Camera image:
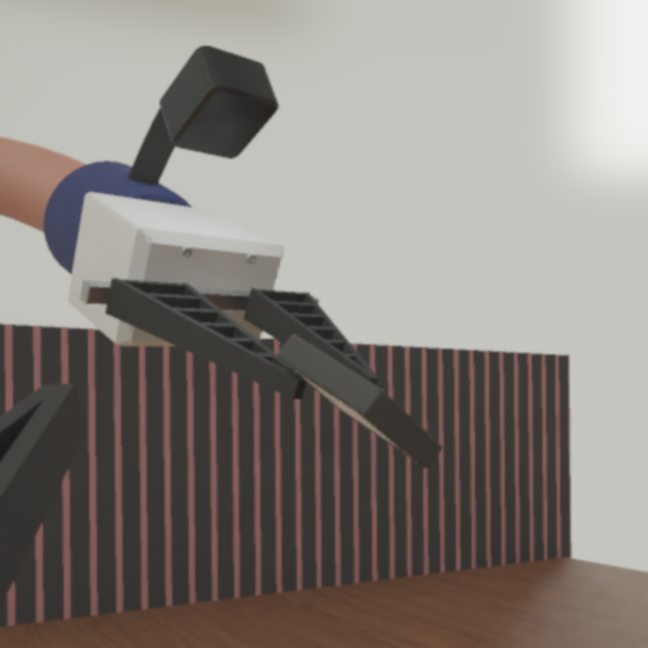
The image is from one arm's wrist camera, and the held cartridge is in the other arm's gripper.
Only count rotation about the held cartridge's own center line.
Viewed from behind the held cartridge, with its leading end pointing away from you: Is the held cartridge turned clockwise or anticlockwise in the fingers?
Anticlockwise
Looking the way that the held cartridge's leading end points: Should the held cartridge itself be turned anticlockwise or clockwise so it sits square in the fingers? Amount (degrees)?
Clockwise, 31°
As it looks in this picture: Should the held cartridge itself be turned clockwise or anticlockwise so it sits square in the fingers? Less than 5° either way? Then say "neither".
Anticlockwise
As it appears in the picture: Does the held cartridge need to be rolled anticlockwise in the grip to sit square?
Yes
